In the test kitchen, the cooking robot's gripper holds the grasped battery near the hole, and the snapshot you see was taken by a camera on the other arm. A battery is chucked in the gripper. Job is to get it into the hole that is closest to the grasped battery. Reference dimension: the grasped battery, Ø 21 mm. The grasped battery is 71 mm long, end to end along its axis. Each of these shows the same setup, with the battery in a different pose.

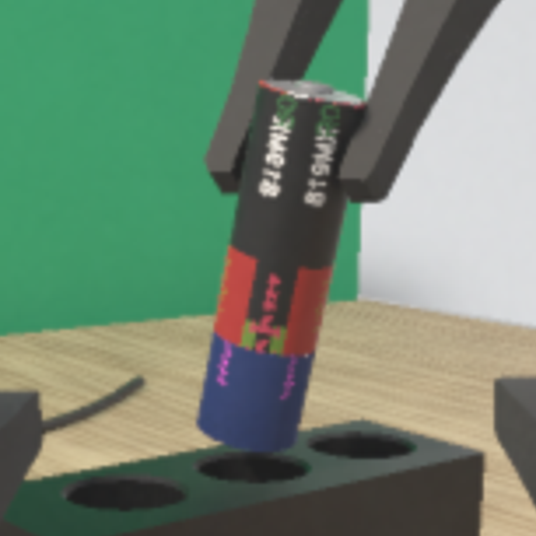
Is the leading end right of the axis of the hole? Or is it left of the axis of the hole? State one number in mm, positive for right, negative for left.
-1
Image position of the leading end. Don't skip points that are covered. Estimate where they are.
(246, 432)
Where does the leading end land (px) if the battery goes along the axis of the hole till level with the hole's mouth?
(245, 467)
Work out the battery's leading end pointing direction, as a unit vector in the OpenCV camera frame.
[-0.19, 0.92, 0.33]
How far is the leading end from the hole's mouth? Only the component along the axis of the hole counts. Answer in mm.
8 mm

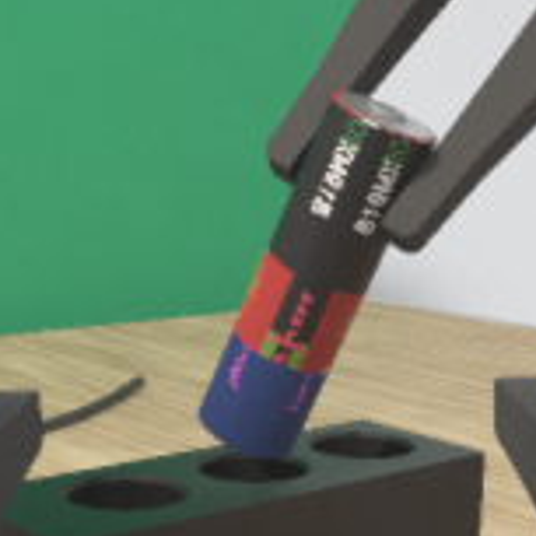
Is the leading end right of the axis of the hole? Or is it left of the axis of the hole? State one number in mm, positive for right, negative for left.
-2
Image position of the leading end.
(245, 430)
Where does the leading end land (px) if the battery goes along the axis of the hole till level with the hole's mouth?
(244, 470)
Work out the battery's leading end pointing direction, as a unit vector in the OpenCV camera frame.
[-0.38, 0.83, 0.41]
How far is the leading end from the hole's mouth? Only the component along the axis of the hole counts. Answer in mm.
8 mm

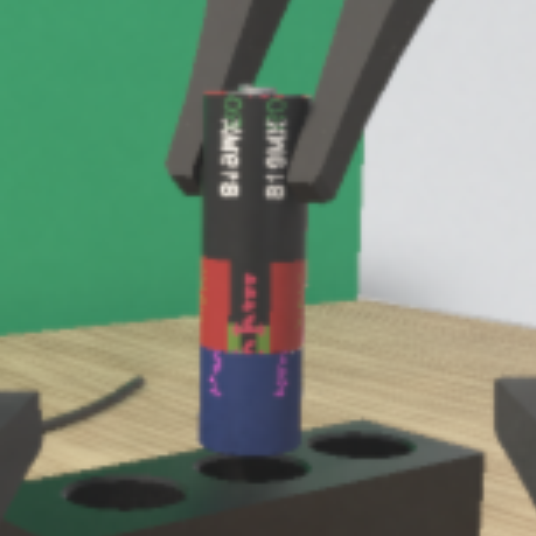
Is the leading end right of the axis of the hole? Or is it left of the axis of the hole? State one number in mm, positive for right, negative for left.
-1
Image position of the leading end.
(249, 444)
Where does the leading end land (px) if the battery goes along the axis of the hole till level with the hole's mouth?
(249, 468)
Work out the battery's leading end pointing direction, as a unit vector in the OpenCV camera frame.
[-0.03, 0.98, 0.22]
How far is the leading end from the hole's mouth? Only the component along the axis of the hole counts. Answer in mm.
5 mm

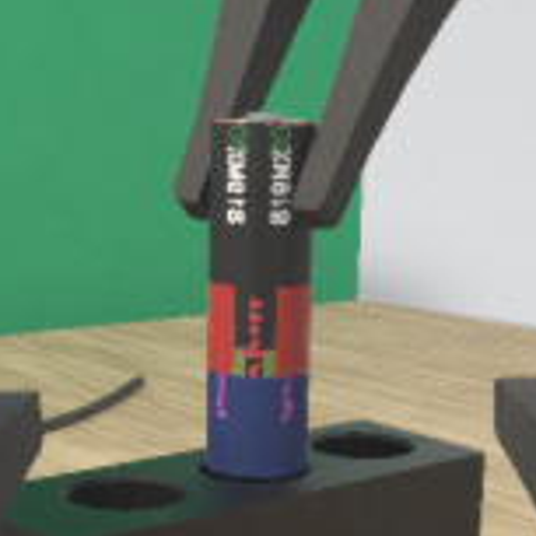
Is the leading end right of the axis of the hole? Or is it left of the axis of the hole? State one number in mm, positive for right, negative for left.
1
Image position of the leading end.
(256, 465)
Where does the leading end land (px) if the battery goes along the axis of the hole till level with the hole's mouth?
(256, 466)
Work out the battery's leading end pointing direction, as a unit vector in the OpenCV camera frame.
[-0.03, 0.98, 0.22]
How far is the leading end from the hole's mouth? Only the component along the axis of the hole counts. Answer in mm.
0 mm

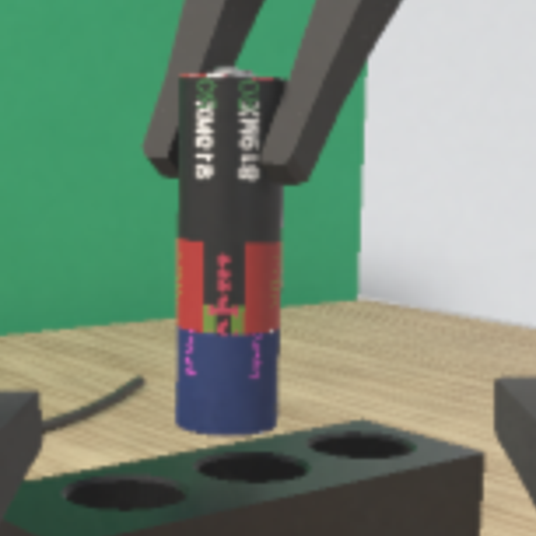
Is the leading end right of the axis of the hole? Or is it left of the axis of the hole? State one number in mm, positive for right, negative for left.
-6
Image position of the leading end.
(226, 425)
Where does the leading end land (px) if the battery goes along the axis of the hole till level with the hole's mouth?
(225, 465)
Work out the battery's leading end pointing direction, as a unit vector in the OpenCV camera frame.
[-0.03, 0.98, 0.22]
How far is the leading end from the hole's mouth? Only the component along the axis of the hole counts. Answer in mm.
8 mm

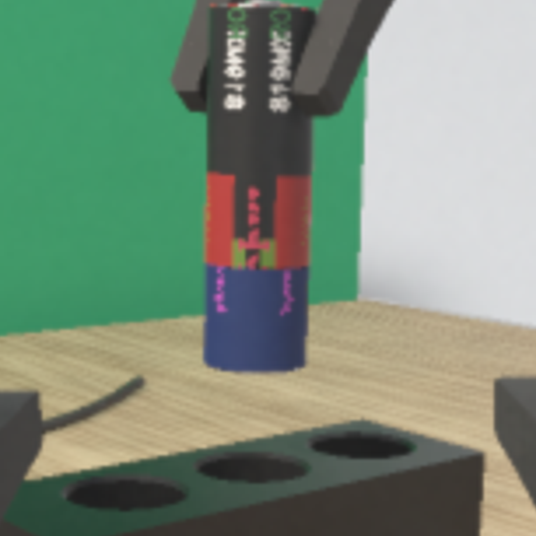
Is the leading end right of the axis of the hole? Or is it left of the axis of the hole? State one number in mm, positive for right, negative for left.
0
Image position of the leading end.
(255, 364)
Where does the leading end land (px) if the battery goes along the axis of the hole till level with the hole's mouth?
(252, 466)
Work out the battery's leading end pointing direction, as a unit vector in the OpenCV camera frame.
[-0.03, 0.98, 0.22]
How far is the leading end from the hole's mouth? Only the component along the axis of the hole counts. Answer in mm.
21 mm

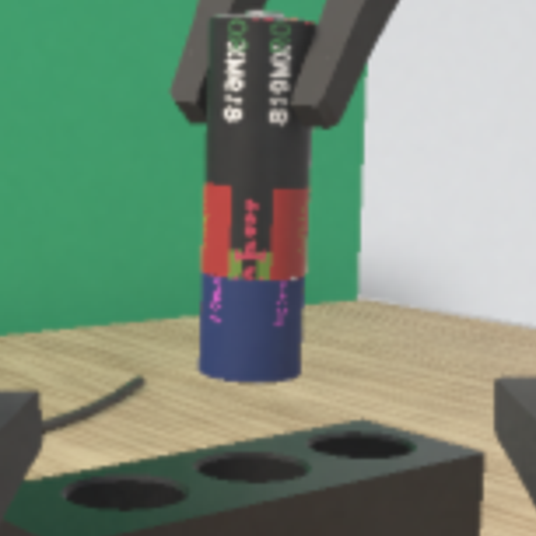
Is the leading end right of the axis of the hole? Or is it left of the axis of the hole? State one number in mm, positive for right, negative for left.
-1
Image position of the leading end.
(249, 373)
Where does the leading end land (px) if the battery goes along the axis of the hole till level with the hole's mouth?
(247, 464)
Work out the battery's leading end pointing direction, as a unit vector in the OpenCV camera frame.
[-0.05, 0.97, 0.23]
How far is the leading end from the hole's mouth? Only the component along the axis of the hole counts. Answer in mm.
19 mm

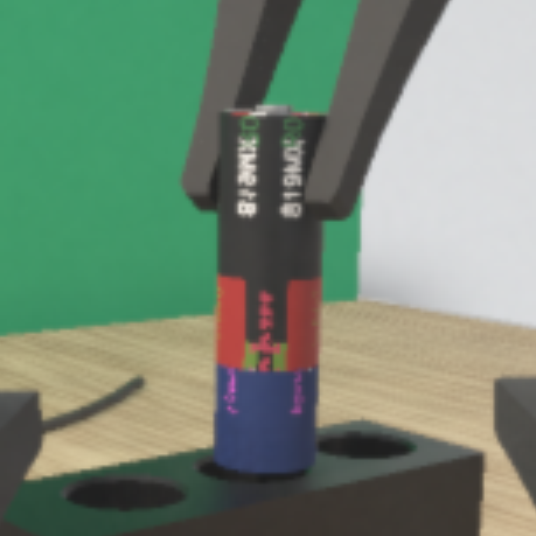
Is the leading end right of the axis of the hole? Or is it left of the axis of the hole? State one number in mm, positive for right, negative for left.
3
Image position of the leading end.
(264, 461)
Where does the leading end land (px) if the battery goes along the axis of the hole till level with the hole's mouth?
(264, 470)
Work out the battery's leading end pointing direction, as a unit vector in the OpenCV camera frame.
[-0.03, 0.98, 0.22]
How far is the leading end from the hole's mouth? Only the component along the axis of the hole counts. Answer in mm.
2 mm
